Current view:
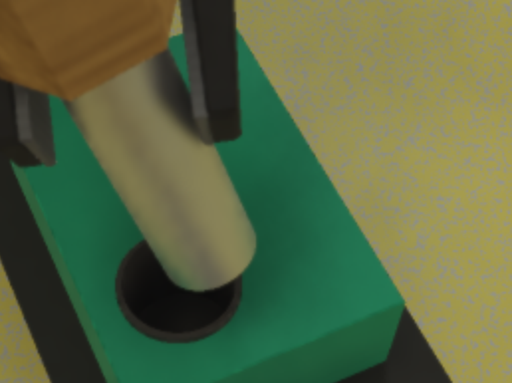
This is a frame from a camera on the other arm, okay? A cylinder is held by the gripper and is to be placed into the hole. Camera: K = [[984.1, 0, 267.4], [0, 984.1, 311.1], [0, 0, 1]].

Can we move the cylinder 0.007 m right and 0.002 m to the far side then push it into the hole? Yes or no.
No. That move goes the wrong way. Tilt the cylinder's top 18° right and 9° to the near side, pivoting on its tip. Shift the cylinder 0.007 m left and 0.002 m to the far side. Then slide it straight in.
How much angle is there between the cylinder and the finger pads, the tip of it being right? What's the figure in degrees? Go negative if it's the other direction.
12
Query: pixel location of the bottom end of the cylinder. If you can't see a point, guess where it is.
[209, 250]
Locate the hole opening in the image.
[178, 282]
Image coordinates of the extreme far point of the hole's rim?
[177, 233]
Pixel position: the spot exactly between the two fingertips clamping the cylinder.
[121, 144]
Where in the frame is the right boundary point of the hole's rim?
[236, 279]
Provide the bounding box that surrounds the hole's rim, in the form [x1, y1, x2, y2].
[121, 233, 236, 333]
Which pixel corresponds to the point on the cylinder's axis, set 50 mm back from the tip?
[106, 57]
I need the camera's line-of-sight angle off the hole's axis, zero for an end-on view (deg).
30°
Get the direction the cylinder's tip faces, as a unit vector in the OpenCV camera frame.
[0.28, 0.56, 0.78]
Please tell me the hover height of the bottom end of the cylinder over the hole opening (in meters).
0.015 m
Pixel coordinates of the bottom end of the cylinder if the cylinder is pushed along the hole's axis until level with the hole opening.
[210, 289]
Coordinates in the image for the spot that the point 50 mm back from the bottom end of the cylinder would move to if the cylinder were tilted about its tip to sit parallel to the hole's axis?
[206, 77]
